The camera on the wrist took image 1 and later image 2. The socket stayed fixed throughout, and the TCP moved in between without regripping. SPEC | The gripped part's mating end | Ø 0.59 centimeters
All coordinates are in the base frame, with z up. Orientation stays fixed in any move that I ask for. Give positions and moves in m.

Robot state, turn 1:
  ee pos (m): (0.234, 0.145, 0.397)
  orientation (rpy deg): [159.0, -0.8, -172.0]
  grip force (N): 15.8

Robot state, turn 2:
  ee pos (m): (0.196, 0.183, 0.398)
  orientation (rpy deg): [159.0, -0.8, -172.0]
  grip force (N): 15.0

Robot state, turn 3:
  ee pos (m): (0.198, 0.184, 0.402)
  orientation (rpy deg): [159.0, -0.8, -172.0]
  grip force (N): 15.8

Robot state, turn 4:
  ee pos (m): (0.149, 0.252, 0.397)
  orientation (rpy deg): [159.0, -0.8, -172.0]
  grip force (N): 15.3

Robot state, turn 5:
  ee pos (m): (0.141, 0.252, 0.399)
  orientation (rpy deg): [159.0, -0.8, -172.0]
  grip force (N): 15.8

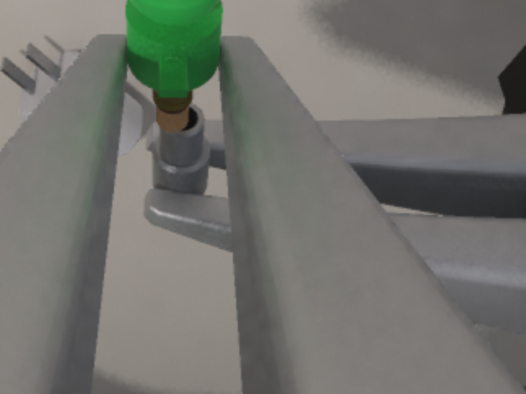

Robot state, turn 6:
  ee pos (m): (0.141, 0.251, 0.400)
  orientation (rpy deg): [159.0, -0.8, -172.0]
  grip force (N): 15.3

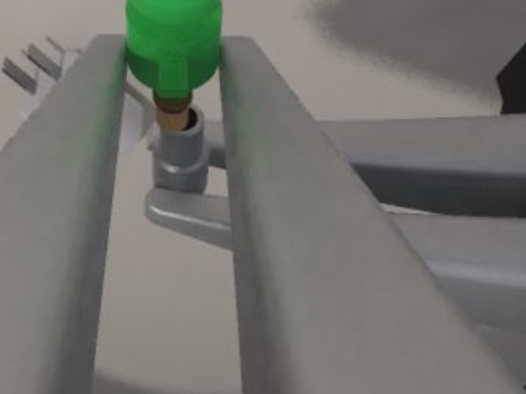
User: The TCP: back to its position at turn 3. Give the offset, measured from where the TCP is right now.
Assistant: (0.057, -0.067, 0.002)

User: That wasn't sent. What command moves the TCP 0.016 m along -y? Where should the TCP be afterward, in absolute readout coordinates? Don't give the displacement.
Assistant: (0.141, 0.235, 0.400)
